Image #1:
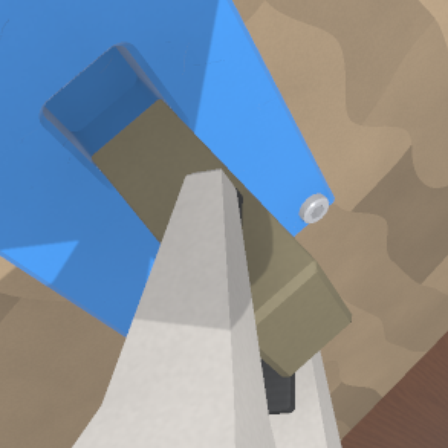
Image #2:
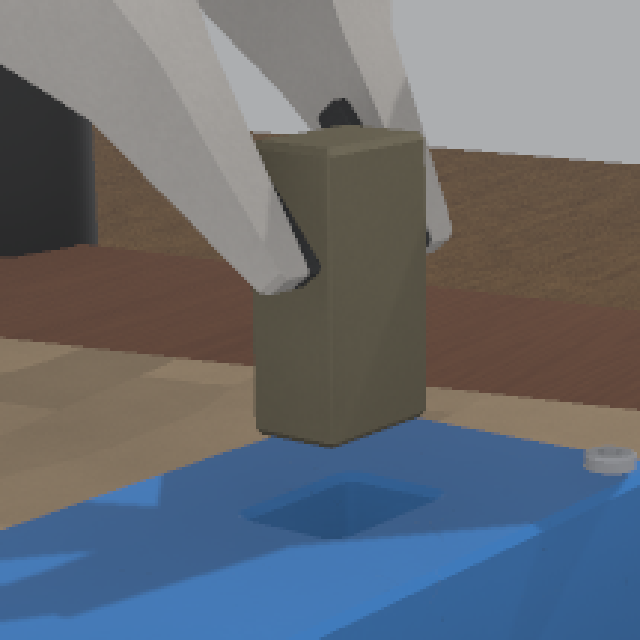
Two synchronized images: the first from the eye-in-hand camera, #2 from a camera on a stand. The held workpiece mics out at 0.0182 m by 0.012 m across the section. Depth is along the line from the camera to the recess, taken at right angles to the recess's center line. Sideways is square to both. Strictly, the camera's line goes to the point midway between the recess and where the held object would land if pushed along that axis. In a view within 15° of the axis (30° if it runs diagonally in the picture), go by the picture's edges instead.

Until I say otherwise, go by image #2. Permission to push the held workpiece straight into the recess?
Yes. It's lined up and straight, so guide it straight in.
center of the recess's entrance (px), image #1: x=120, y=122
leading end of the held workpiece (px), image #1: x=153, y=160
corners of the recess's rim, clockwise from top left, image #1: x=40, y=113, x=124, y=43, x=187, y=129, x=117, y=189
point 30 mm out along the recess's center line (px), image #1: x=234, y=251
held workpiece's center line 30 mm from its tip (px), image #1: x=279, y=302
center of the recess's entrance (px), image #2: x=343, y=503
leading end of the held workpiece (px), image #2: x=342, y=425
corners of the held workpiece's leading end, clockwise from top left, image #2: x=262, y=434, x=351, y=403, x=419, y=417, x=332, y=449
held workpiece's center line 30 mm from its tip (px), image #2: x=338, y=176
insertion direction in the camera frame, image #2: [-0.01, 0.97, 0.24]
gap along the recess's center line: 9.7 mm
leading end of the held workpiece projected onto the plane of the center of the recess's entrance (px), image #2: x=343, y=503
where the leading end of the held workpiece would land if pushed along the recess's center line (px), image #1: x=120, y=122
